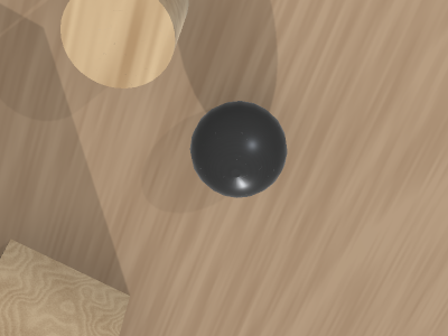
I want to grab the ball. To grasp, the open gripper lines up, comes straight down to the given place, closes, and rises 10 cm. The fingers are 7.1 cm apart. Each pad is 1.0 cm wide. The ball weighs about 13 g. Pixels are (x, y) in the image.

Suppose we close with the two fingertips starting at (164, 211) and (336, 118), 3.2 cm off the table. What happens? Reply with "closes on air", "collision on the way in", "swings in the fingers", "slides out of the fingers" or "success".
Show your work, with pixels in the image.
Way in: clear.
The fingers overlap it by 0.3 cm from their tips.
They meet a corner or a slope.
That's too steep for friction to hold.
Answer: slides out of the fingers
